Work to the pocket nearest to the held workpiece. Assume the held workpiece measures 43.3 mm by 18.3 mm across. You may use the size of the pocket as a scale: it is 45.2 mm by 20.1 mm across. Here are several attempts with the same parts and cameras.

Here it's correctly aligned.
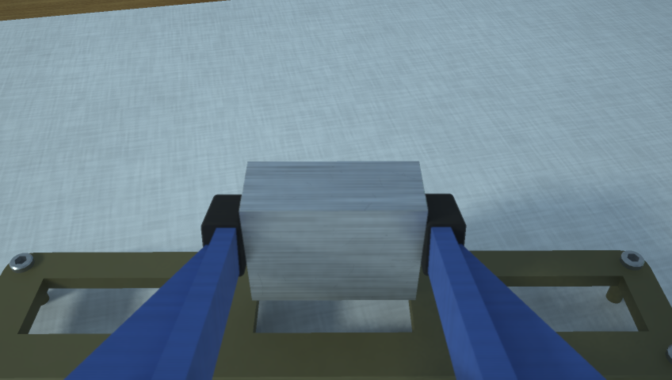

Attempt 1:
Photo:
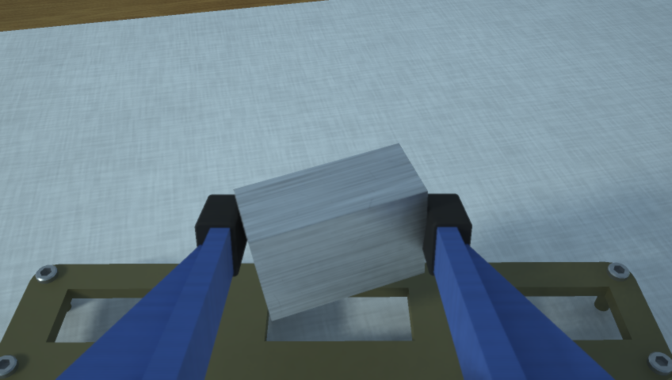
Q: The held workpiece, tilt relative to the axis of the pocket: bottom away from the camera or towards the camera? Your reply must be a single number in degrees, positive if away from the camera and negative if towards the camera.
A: 4.0
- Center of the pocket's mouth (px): (339,313)
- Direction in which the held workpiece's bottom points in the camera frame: [0.08, 0.69, 0.72]
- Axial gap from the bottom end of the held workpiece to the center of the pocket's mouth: 25.4 mm

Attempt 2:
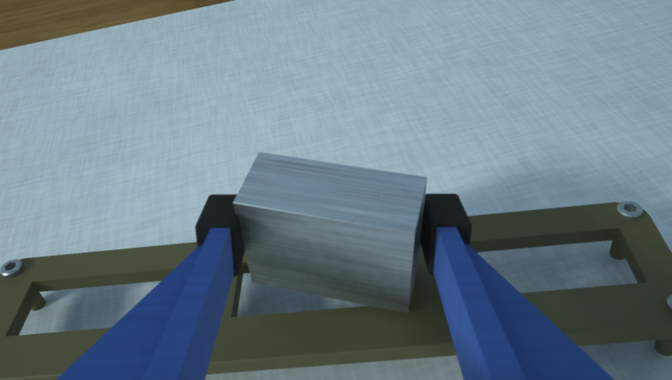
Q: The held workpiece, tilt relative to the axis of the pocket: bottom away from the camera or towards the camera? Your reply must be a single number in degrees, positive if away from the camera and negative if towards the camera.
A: 5.8
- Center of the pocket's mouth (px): (313,281)
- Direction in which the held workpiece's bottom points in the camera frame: [0.04, 0.69, 0.72]
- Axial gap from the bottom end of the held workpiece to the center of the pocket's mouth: 3.8 mm

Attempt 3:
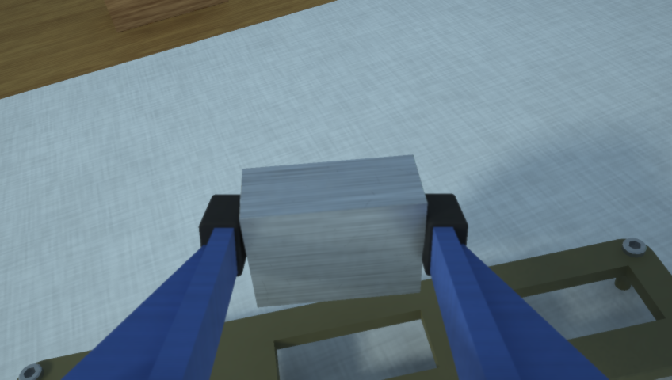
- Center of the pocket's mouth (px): (353,353)
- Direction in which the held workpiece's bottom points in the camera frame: [0.04, 0.75, 0.66]
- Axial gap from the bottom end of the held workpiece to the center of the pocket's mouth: 23.0 mm

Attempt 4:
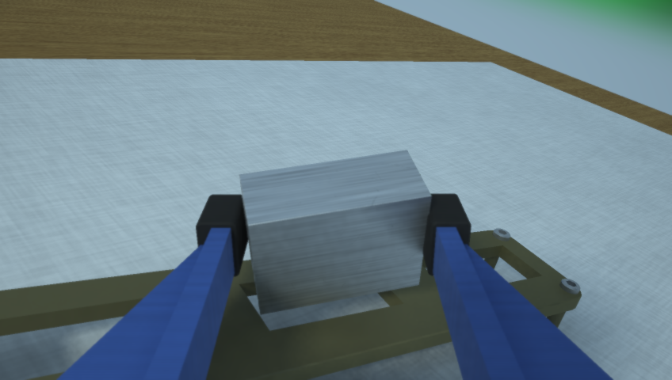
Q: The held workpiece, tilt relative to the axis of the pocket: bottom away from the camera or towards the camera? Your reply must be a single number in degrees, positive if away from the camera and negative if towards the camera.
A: 17.9
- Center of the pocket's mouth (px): (324,294)
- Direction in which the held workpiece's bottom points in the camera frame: [0.00, 0.75, 0.66]
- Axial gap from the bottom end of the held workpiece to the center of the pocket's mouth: 10.0 mm

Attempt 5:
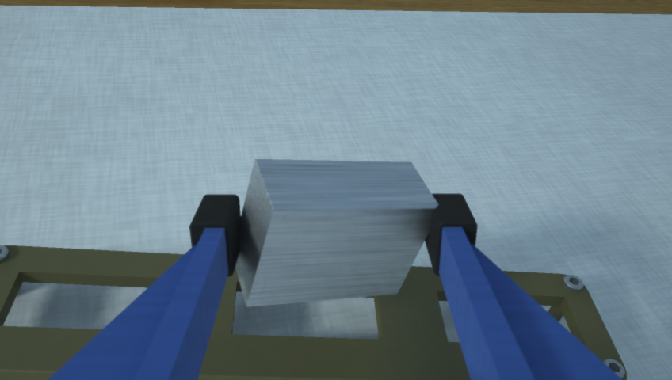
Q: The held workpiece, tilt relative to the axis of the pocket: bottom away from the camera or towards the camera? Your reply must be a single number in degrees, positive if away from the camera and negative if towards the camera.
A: -2.3
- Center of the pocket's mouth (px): (308,309)
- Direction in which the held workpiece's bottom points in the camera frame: [-0.27, 0.75, 0.60]
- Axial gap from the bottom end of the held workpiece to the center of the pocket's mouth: 24.2 mm

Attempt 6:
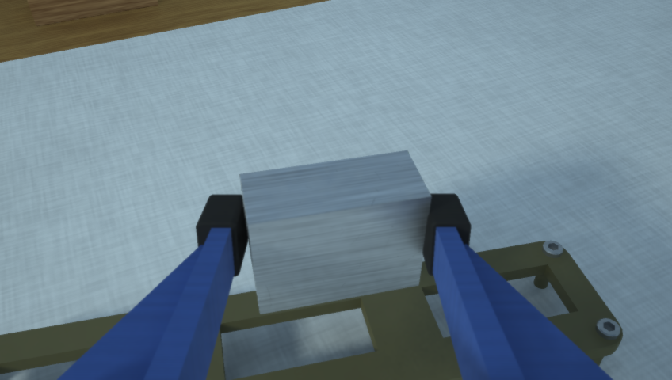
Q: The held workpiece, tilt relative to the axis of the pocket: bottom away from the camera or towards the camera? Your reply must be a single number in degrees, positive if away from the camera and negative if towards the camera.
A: 0.6
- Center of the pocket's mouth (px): (297,337)
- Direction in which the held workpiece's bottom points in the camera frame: [0.00, 0.75, 0.66]
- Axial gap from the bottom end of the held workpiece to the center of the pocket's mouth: 25.7 mm

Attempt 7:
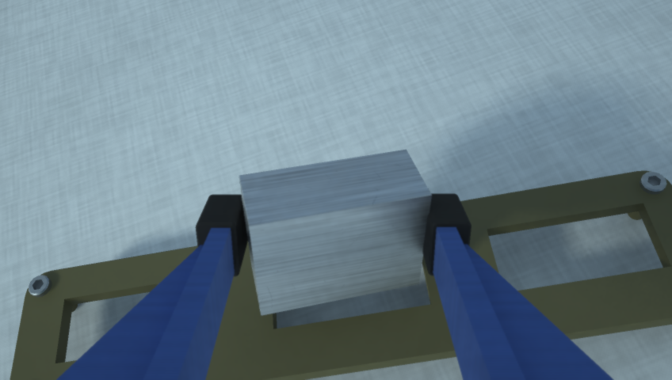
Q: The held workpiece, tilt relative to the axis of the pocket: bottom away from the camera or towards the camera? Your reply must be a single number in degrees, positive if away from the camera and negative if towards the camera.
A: -14.0
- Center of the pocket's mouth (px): (347,283)
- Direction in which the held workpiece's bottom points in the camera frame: [0.00, 0.75, 0.66]
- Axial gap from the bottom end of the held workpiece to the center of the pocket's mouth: 9.5 mm
